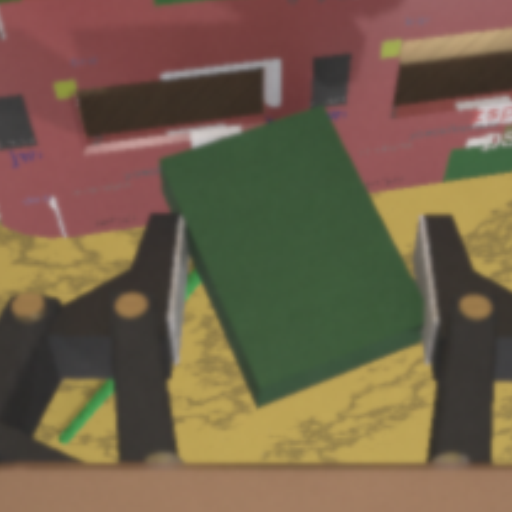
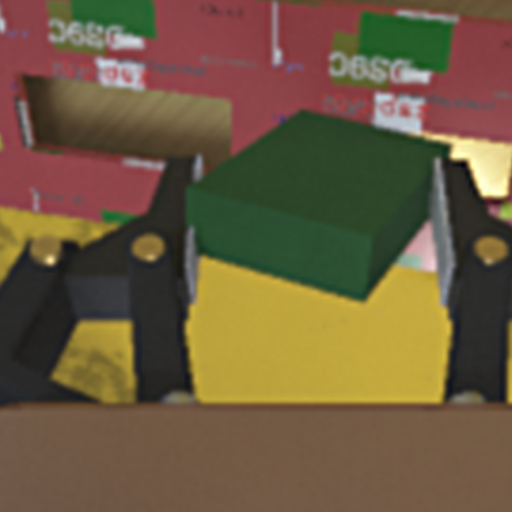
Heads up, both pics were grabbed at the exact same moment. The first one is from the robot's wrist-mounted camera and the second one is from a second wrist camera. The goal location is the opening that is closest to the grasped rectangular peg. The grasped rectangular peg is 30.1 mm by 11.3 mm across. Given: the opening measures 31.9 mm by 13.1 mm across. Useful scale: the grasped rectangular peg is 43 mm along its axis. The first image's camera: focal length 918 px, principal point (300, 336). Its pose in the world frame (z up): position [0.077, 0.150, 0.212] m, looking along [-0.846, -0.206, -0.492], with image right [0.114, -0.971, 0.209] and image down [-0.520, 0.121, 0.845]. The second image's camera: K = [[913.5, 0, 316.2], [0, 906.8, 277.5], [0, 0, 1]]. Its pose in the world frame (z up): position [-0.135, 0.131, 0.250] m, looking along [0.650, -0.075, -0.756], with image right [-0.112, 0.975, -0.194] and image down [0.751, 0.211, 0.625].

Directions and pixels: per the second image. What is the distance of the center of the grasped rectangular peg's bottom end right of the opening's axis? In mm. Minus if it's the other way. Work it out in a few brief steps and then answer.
Leading end at (372, 153), opening at (427, 166)
Gap along the axis ≈ 6.0 mm
Pushed straight in, it lands at (376, 137)
Its miss has a component of 55.9 px left
Scale that way ≈ 5.19 px/mm
Offset = 55.9 / 5.19 = 10.8 mm
Answer: -10.8

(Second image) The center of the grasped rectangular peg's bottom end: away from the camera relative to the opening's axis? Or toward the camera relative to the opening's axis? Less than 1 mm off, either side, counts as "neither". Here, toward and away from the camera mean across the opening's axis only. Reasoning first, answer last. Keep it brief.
The second image: leading end at (372, 153), opening at (427, 166)
The first image: leading end at (241, 149), opening at (175, 111)
Let g be the gap along the axis, d the offset away from the second image's camera, and s the offset to the right in the second image
s ≈ -10.8 mm
In the second image it looks -0.5 mm out along the axis: 0.54 g + 0.84 d + 0.05 s = -0.5
In the first image it looks 8.2 mm out along the axis: 0.71 g - 0.69 d - 0.11 s = 8.2
Solving: g = 6.1 mm, d = -3.9 mm
Answer: Toward

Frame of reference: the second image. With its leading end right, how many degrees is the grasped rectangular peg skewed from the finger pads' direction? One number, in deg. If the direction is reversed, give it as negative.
24

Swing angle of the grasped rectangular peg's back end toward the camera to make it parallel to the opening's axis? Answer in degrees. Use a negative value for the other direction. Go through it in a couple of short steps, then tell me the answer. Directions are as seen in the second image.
Leading end at (372, 153)
30 mm back along its center line: (308, 213)
If it were straight, that would be at (345, 249)
The difference has a component of 22.6 px toward the camera
At about 4.88 px/mm, that's 22.6 / 4.88 = 4.6 mm
Its back end leans asin(4.6 / 30) = 9° that way, so its leading end points away from the camera
Answer: -9

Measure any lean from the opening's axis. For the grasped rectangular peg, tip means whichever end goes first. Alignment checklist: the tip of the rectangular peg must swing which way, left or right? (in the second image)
left

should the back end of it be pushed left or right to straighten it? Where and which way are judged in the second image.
right

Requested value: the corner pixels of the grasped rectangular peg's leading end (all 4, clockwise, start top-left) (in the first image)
(158, 158), (323, 104), (316, 140), (161, 192)

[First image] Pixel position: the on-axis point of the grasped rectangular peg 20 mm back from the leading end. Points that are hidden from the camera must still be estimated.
(287, 245)

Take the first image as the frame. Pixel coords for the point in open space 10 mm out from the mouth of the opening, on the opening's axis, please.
(184, 155)

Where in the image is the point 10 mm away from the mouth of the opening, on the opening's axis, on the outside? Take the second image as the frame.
(422, 194)

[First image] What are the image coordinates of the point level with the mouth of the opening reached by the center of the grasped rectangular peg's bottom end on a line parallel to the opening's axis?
(235, 123)
